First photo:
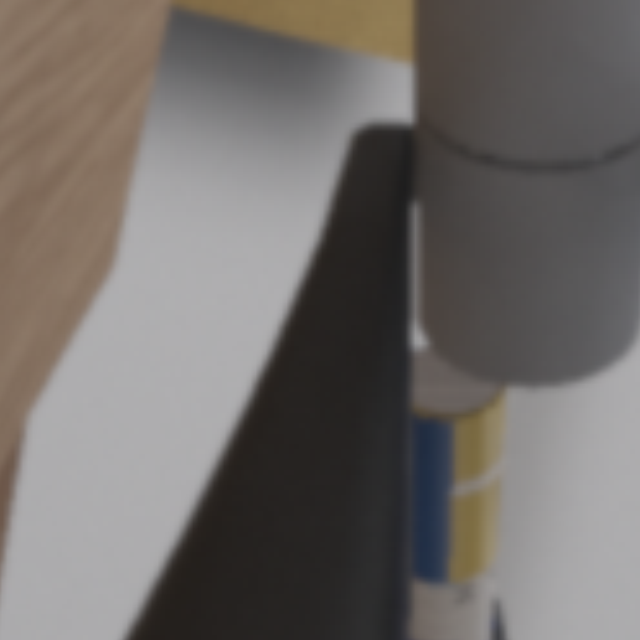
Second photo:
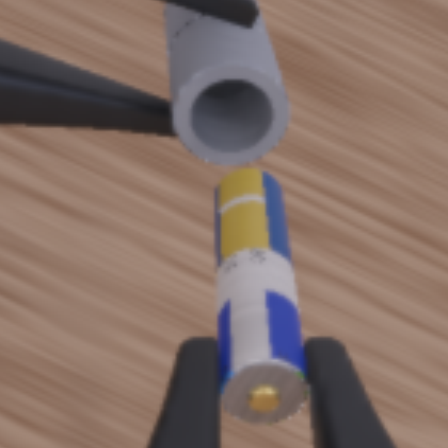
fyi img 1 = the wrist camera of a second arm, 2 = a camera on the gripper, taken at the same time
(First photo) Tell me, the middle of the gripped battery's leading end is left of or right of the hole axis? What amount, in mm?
left, 6.7 mm
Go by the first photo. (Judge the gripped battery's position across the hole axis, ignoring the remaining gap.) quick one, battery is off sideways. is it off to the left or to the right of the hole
to the left
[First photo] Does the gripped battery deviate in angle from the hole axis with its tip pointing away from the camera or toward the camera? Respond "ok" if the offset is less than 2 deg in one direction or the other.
away
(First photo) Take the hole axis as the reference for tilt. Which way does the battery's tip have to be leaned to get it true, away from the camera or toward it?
Toward
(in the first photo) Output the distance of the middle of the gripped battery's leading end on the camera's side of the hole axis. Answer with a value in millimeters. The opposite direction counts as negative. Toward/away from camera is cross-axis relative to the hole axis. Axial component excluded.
-4.4
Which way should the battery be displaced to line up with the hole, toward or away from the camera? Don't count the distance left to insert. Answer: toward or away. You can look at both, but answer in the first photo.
toward
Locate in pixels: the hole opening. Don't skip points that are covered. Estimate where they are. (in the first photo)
x=529, y=313
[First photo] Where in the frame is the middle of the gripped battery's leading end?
x=447, y=377
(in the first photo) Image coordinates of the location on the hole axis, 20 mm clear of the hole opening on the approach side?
x=521, y=482
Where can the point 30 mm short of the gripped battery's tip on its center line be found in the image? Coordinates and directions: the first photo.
x=440, y=605
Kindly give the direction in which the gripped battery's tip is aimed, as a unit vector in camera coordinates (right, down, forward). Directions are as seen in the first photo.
[0.00, -0.88, -0.47]
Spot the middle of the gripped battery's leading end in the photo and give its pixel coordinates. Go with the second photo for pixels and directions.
x=248, y=196
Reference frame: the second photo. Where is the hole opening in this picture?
x=231, y=116
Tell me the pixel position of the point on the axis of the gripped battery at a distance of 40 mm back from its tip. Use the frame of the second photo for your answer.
x=262, y=372
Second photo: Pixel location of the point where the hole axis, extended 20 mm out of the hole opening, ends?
x=244, y=181
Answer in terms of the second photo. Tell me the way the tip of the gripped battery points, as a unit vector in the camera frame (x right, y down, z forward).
[0.02, -0.59, 0.81]
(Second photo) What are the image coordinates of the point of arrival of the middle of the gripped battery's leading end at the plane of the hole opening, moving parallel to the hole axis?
x=241, y=159
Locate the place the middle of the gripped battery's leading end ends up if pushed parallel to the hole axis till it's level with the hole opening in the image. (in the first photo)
x=448, y=277
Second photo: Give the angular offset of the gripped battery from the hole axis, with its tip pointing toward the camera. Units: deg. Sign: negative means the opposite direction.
-1
